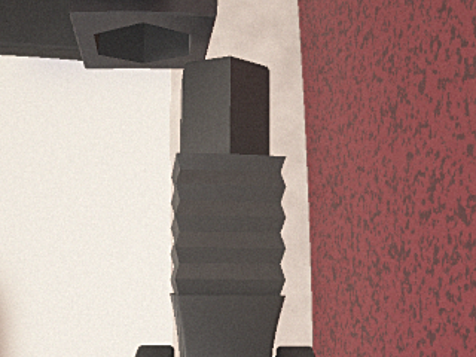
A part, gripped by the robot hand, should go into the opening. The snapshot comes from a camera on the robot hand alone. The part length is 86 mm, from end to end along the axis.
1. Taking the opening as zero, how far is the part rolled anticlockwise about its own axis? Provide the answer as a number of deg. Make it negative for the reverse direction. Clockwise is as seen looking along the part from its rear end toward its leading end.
0
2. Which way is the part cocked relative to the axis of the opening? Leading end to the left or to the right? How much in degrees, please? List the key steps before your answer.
Leading end at (224, 71)
30 mm back along its center line: (222, 255)
If it were straight, that would be at (223, 255)
The difference has a component of 0.9 px to the left
At about 6.41 px/mm, that's 0.9 / 6.41 = 0.1 mm
Its rear end leans asin(0.1 / 30) = 0° that way
Final answer: 0°
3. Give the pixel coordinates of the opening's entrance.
(143, 44)
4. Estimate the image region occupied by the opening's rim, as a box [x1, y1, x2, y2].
[94, 23, 191, 62]
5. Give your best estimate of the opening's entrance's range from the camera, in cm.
10.1 cm
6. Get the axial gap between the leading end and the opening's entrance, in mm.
4.8 mm
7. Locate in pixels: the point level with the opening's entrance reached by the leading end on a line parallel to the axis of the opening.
(224, 45)
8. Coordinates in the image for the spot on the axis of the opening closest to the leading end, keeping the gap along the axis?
(142, 71)
